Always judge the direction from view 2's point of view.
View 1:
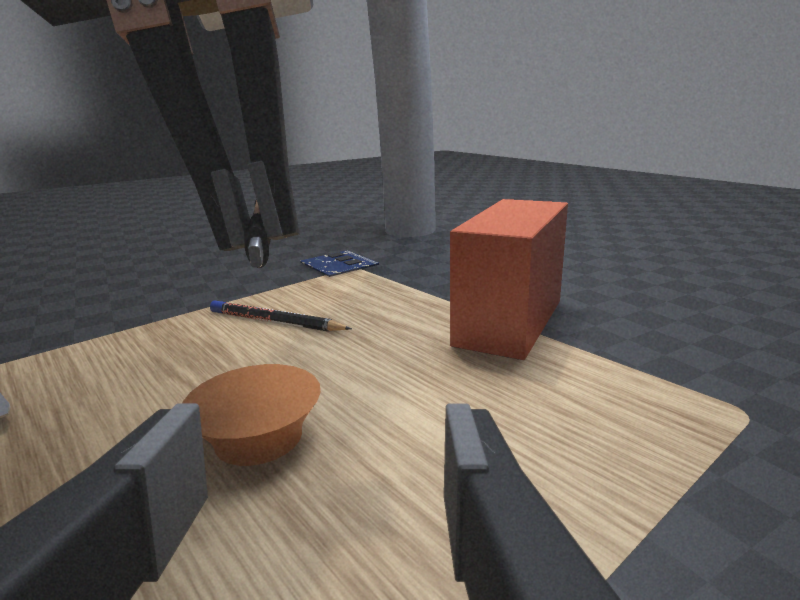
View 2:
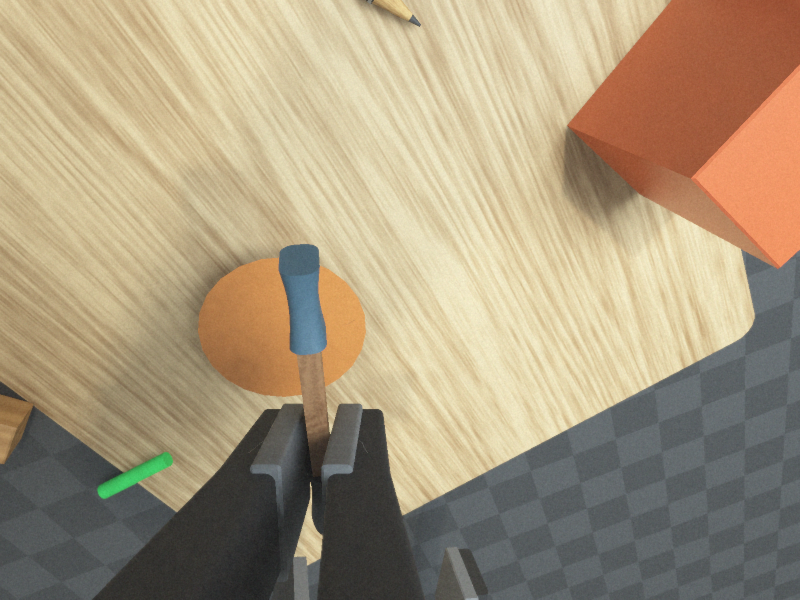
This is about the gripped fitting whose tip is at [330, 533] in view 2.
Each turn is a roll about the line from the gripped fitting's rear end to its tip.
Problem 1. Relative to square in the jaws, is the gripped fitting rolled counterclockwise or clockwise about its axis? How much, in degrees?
Counterclockwise, 9.2 deg
